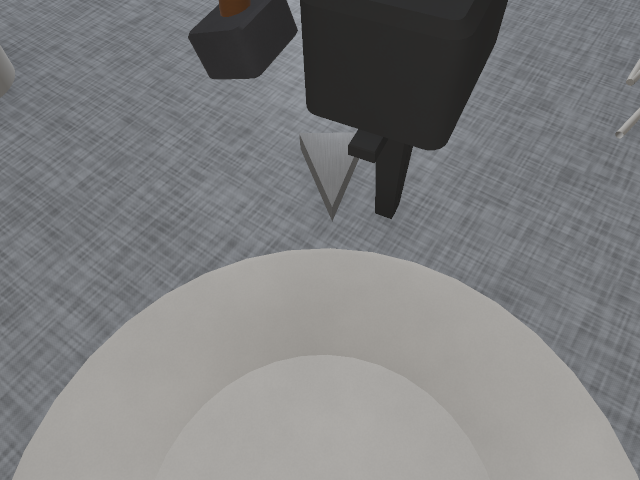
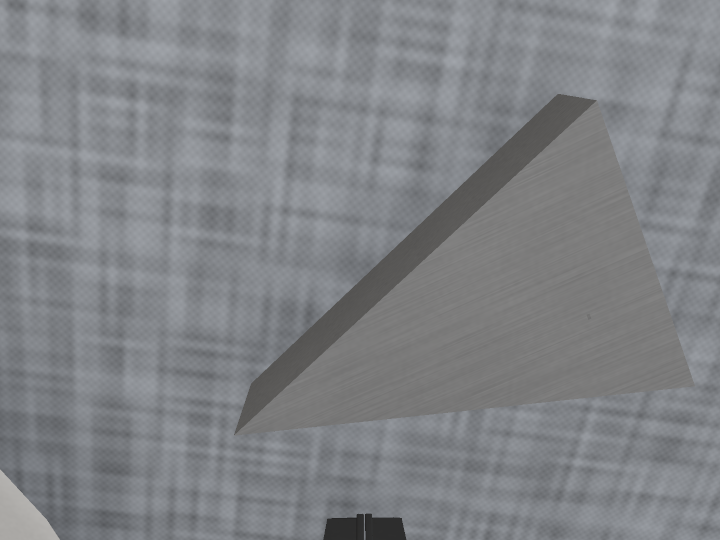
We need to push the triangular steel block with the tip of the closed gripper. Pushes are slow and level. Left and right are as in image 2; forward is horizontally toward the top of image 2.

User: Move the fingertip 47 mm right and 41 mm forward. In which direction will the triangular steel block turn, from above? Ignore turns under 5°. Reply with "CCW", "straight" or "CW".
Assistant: CCW
